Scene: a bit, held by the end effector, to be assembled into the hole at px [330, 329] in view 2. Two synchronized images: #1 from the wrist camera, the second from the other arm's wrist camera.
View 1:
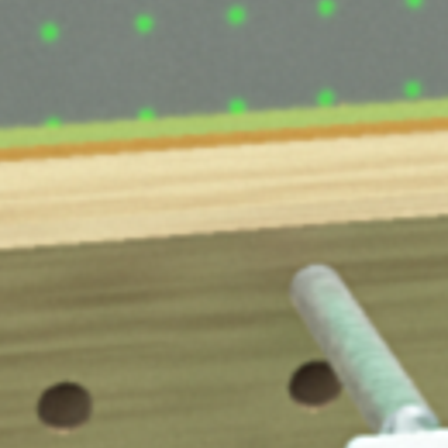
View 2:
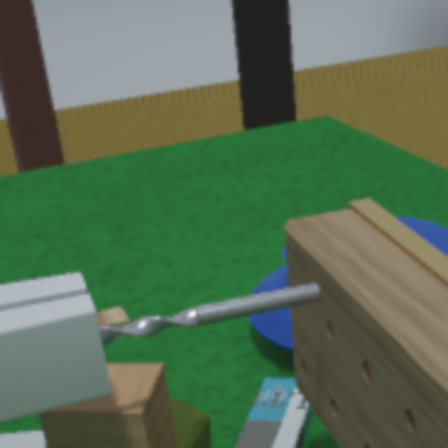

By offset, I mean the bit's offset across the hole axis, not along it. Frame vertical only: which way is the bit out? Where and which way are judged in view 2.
Toward the top
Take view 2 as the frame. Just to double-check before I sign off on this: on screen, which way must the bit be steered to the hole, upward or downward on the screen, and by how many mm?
Downward, 10 mm
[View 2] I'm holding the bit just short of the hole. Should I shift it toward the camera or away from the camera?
I should shift it away from the camera.
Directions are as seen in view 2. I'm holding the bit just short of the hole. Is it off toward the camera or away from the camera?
It's off toward the camera.
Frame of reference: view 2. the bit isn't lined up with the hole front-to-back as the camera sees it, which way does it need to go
back, away from the camera
